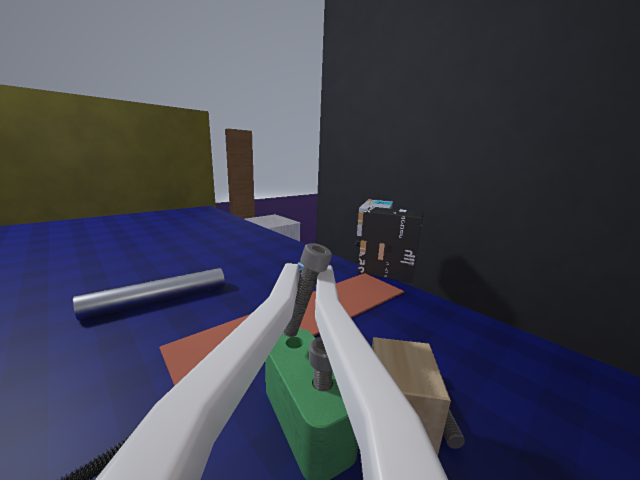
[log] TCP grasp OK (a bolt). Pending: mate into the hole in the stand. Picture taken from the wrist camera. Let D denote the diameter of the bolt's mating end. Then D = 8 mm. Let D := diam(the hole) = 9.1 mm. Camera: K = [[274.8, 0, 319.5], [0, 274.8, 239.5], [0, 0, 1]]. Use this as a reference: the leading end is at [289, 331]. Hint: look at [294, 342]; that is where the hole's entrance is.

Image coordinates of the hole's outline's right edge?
[303, 342]
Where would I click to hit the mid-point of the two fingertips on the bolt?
[308, 274]
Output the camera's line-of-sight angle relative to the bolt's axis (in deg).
50°
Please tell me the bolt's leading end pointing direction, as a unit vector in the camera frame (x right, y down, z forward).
[-0.31, 0.88, 0.35]
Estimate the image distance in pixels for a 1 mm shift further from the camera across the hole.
1.3
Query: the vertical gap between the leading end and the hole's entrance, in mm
9.6 mm
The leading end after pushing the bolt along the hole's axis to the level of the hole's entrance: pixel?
[289, 348]
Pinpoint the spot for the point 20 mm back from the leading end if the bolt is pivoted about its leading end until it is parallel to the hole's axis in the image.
[289, 295]
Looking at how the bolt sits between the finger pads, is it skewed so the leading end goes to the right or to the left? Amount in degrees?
left, 16°
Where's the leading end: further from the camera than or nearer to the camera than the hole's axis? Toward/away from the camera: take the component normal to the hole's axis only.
nearer
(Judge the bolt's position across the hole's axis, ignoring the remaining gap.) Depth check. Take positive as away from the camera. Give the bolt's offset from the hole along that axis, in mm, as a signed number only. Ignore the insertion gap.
-4.2
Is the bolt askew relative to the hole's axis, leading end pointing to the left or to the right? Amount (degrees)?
left, 16°
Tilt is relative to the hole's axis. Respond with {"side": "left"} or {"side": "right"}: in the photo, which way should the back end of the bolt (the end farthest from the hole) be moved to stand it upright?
{"side": "left"}
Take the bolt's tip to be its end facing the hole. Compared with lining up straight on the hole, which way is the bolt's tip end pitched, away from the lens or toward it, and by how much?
Away from the lens, 5°
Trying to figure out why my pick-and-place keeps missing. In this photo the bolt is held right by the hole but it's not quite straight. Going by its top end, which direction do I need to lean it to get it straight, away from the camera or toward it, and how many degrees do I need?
Away from the camera, 5°
